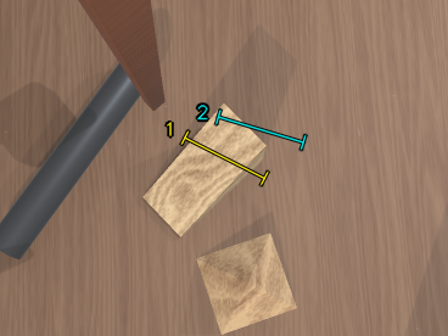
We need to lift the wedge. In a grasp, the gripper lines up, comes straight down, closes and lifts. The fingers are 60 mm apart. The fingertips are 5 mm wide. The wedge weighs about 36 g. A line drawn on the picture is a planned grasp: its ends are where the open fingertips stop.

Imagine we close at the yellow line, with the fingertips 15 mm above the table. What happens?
It's held firmly, and lifts cleanly.
